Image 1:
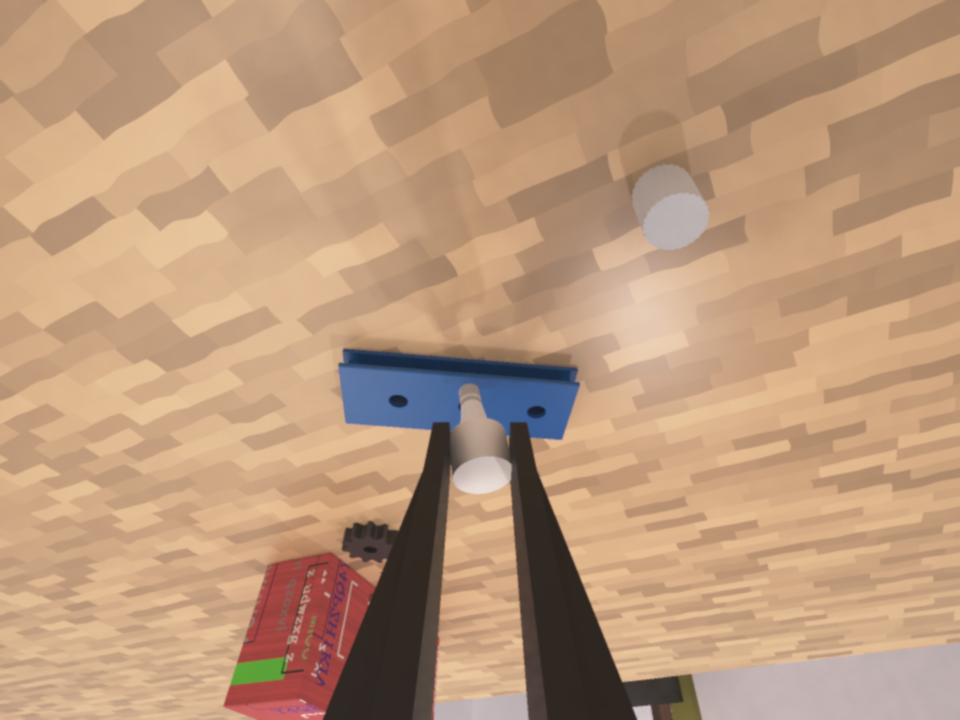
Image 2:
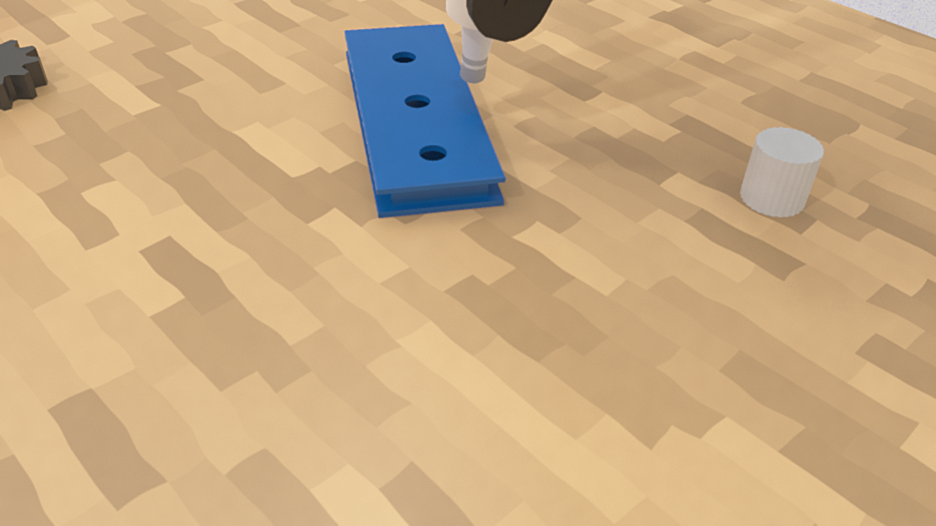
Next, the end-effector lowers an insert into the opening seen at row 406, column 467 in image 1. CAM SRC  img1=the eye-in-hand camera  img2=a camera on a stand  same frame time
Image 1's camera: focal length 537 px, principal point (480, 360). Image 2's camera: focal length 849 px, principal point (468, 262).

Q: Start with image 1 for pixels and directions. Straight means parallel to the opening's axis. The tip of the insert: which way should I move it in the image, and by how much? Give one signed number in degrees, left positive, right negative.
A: -9°

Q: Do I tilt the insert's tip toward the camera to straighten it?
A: Yes.

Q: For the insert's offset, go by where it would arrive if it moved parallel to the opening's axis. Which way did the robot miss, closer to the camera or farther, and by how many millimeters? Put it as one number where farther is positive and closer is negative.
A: -14.3 mm

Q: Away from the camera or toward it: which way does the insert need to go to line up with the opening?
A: away

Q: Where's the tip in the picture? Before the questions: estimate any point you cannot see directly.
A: (468, 390)

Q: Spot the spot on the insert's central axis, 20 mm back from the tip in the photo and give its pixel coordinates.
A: (477, 439)

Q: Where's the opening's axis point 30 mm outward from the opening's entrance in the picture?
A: (463, 482)

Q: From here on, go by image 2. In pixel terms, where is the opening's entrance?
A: (417, 101)

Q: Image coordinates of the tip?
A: (472, 75)

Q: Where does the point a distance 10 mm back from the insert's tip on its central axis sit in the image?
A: (476, 42)

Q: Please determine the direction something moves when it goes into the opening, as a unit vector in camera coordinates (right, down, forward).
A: [-0.03, 0.75, 0.66]

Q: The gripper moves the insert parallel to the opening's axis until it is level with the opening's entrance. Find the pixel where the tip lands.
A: (471, 95)

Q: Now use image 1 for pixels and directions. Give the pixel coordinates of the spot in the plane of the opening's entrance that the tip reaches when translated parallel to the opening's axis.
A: (469, 377)

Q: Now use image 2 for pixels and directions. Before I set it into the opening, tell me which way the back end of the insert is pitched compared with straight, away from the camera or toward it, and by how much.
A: Toward the camera by 9°

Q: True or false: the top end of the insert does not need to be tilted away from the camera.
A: False

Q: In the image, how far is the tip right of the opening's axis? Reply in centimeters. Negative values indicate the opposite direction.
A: 1.39
